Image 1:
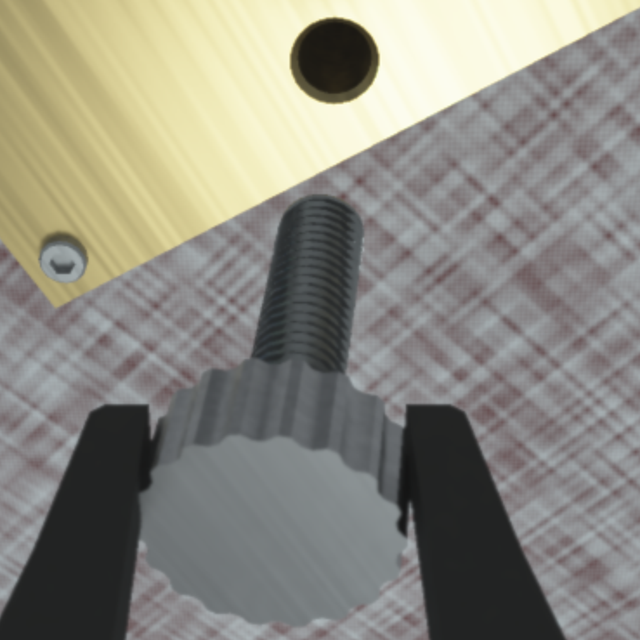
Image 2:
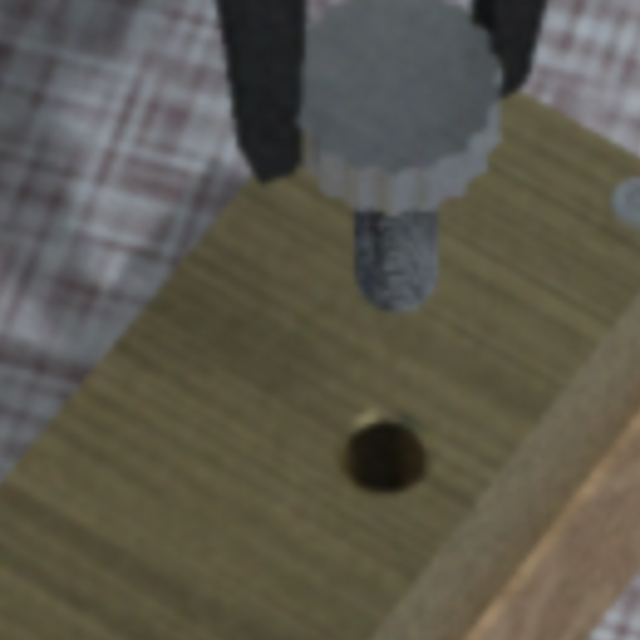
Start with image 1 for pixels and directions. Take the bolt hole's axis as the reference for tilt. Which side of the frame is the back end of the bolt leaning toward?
Left
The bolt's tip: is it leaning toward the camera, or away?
toward
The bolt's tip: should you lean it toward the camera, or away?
away
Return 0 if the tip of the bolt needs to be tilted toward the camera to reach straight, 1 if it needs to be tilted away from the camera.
1
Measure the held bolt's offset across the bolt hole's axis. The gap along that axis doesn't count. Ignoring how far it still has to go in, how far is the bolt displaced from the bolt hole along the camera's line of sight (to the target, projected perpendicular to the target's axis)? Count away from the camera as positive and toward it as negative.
+2 mm
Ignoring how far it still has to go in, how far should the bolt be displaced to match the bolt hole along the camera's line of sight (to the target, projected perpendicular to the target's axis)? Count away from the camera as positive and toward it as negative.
-2 mm
